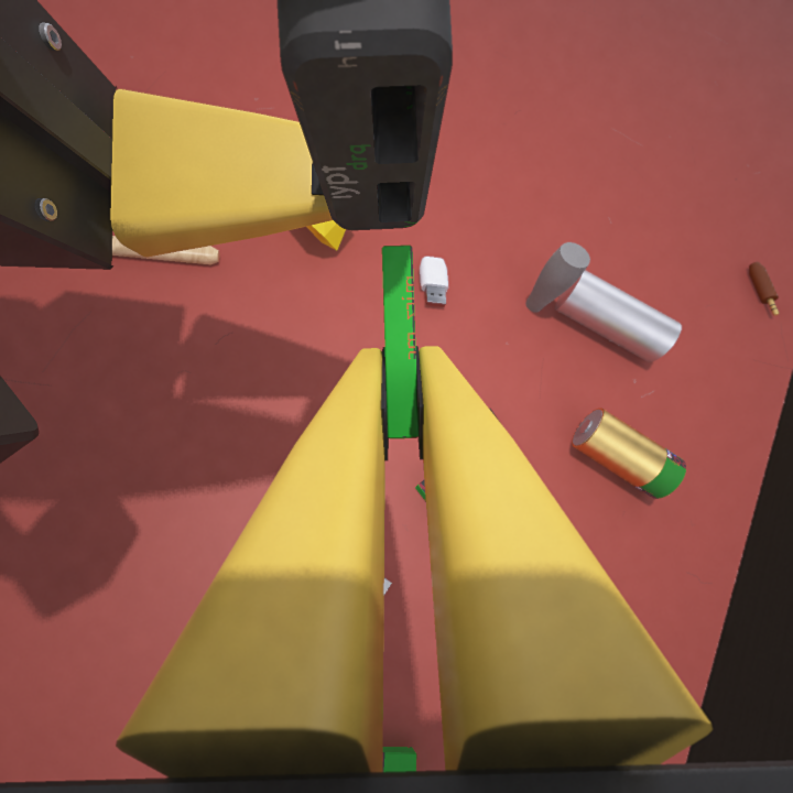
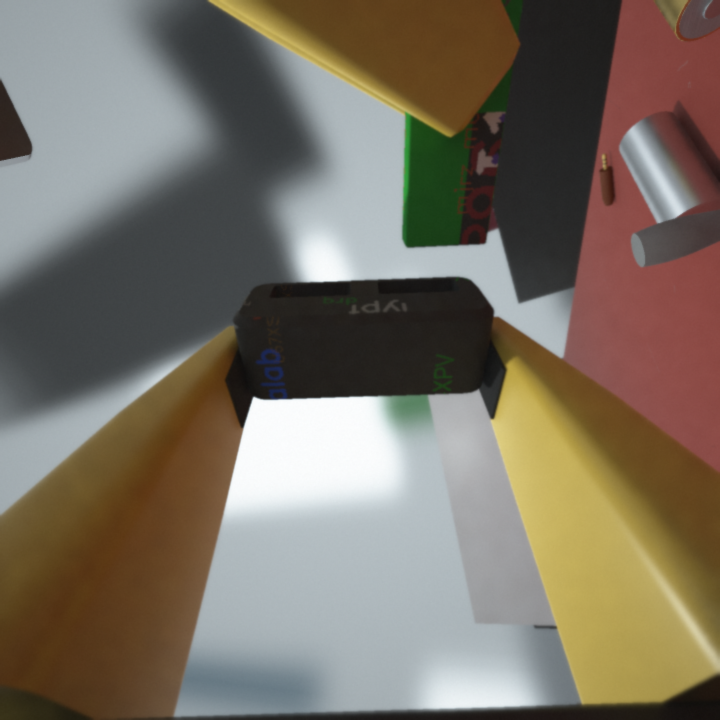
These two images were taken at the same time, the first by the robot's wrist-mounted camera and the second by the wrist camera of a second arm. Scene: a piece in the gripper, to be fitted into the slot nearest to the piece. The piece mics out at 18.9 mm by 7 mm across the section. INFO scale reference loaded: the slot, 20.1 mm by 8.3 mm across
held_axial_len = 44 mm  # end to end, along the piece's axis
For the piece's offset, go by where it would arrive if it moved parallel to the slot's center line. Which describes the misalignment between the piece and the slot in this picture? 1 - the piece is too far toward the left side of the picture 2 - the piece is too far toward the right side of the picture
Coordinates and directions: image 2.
2
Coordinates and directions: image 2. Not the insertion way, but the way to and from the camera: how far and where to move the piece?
0.9 mm closer to the camera
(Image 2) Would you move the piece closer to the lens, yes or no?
Yes
